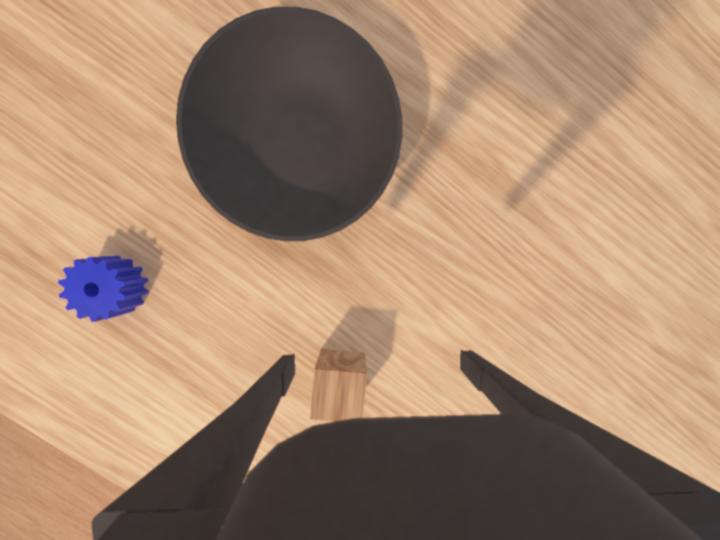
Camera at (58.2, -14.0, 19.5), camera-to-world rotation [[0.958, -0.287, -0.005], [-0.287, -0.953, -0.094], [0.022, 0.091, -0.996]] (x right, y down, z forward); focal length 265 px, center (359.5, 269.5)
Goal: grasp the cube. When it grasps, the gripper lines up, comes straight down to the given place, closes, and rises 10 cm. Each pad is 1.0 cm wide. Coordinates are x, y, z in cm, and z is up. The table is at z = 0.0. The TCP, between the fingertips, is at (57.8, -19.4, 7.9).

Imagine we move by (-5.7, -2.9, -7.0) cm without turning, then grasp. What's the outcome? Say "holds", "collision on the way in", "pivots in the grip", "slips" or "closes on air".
collision on the way in

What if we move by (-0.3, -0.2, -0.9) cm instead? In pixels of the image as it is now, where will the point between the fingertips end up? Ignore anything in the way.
(371, 360)

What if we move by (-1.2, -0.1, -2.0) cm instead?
(354, 353)

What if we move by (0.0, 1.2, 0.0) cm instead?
(370, 336)

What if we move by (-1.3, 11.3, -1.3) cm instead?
(281, 132)
